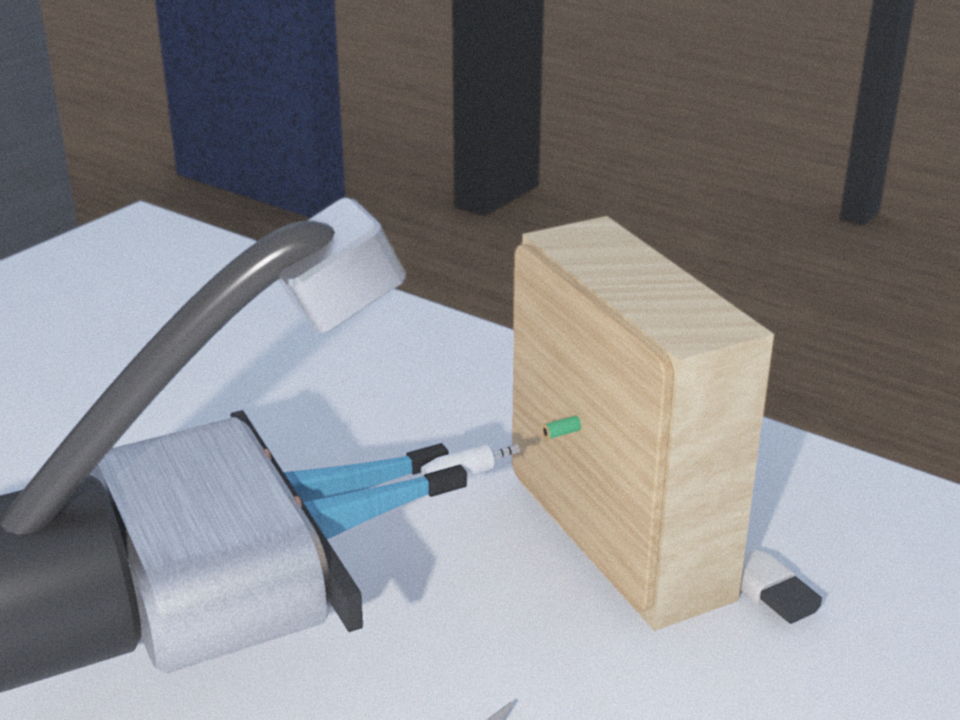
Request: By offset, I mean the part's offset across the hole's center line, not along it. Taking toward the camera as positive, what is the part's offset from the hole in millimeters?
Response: -2.7 mm
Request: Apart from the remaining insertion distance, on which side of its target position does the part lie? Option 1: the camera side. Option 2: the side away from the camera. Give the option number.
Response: 2
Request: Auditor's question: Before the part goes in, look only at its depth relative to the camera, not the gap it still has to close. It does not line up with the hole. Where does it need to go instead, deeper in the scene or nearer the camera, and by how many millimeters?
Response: Nearer the camera, 2.7 mm
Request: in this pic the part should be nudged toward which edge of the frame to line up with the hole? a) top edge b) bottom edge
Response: a
